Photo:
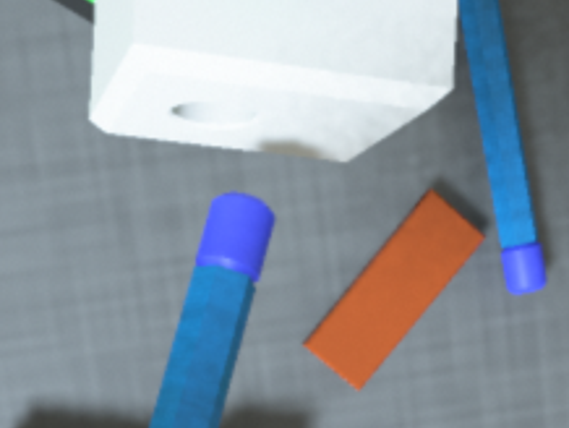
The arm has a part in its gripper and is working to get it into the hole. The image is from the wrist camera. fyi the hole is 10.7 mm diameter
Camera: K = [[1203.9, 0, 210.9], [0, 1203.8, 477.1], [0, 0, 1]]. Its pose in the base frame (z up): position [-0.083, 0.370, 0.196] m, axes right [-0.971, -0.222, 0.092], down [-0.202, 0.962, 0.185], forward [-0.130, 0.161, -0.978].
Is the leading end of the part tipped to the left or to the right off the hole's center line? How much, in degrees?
right, 12°
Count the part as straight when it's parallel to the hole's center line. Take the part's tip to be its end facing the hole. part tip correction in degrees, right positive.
-12
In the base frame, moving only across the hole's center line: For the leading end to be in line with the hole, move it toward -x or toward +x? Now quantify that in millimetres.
+x, 4.8 mm
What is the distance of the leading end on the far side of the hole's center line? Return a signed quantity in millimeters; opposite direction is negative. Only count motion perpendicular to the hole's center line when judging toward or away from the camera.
2.9
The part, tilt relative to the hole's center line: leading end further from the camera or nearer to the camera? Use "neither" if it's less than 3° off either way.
further
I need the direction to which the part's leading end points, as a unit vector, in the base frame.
[-0.08, -0.94, -0.32]
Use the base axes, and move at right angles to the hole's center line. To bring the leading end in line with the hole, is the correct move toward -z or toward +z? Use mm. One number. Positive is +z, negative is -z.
2.3
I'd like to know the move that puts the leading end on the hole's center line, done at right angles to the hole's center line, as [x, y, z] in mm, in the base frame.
[4.8, 0.3, 2.3]
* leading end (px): (245, 204)
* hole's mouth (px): (214, 115)
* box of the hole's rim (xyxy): [171, 102, 256, 128]
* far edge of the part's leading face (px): (243, 213)
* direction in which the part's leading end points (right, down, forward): [0.26, -0.95, 0.18]
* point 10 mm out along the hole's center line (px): (209, 196)
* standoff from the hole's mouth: 10.1 mm
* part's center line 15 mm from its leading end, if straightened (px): (239, 322)
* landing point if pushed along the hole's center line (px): (249, 124)
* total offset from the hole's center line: 5.4 mm
